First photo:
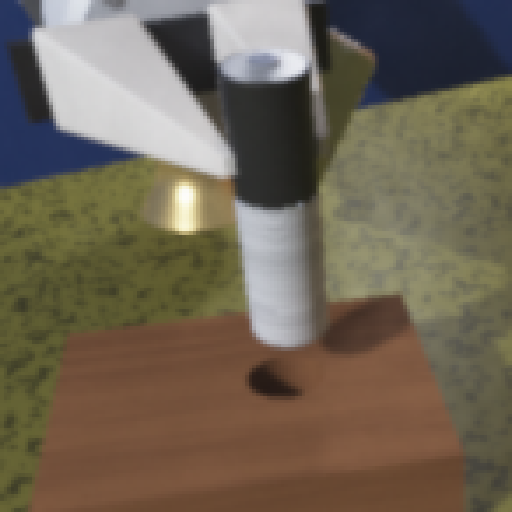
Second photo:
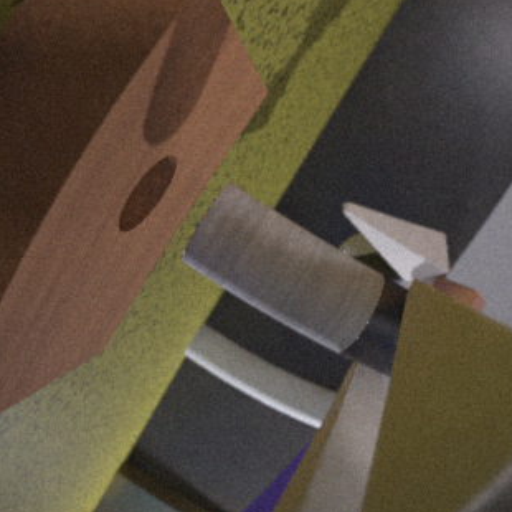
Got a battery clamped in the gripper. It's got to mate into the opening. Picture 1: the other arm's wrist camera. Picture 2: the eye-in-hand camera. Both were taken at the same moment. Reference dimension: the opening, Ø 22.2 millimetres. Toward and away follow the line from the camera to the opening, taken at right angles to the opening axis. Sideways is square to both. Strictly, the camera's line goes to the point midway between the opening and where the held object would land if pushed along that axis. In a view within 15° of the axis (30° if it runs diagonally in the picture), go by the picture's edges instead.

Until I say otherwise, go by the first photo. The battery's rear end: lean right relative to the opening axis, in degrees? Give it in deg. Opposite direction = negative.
+1
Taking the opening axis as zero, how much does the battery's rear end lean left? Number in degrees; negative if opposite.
-1
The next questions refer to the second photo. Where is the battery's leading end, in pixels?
(205, 220)
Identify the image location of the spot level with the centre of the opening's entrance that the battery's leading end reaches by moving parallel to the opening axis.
(153, 181)
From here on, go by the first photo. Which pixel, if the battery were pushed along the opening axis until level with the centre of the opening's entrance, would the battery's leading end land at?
(297, 370)
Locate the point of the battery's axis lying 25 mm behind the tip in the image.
(282, 244)
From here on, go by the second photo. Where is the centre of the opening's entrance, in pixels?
(148, 194)
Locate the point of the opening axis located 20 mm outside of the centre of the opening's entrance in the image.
(217, 245)
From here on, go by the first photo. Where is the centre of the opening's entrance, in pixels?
(286, 376)
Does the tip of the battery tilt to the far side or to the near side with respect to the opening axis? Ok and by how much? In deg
6° to the far side
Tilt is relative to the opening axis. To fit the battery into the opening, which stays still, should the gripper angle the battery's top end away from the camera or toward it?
Angle the top end 6 degrees away from the camera.
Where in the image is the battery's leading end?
(291, 325)
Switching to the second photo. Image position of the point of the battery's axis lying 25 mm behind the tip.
(300, 280)
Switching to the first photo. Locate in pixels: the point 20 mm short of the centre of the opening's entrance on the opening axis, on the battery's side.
(277, 314)
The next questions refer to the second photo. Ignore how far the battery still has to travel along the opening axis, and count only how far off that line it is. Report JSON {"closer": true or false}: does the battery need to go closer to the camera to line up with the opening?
{"closer": false}
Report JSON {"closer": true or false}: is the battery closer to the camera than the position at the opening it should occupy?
{"closer": true}
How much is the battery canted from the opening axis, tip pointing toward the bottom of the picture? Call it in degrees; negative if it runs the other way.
+2
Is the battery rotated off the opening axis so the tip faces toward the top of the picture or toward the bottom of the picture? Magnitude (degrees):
2° down
